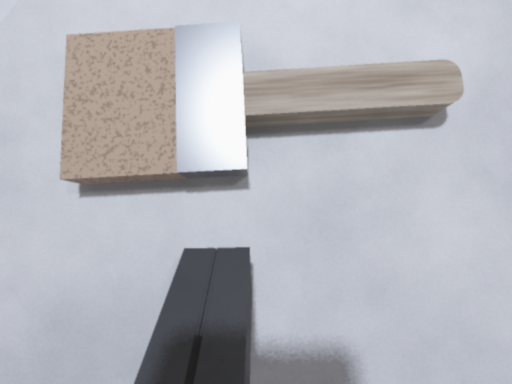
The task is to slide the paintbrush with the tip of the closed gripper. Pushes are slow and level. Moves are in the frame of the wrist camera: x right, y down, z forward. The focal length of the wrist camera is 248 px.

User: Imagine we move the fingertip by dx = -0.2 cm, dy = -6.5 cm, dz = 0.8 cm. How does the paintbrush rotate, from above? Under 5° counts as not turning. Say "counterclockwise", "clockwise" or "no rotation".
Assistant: no rotation
